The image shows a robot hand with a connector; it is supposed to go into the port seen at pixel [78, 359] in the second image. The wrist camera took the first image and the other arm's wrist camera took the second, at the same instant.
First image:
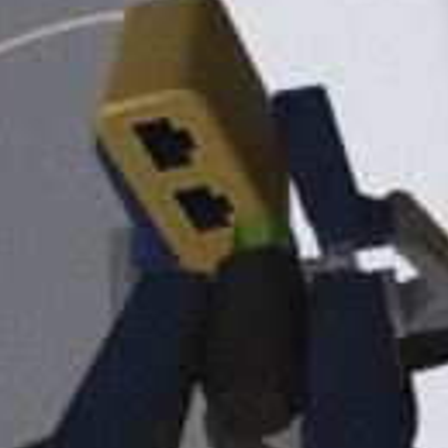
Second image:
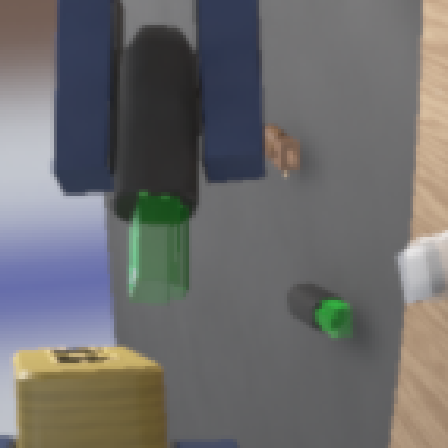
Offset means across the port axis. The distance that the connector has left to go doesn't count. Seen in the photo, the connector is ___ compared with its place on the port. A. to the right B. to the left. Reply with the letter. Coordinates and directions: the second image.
A
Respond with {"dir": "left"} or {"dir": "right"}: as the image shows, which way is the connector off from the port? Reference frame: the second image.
{"dir": "right"}
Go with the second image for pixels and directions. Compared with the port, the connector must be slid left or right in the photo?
Left
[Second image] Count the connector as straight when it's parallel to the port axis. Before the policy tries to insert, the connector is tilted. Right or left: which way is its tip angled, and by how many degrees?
Left, 5 degrees
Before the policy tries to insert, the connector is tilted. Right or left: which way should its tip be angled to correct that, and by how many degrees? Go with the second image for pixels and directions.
Right, 5 degrees
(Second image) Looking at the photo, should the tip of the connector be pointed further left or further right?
It should be pointed further right.
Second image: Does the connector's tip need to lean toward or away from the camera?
It needs to lean away from the camera.
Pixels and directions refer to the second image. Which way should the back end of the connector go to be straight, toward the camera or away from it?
Toward the camera, by 20°.
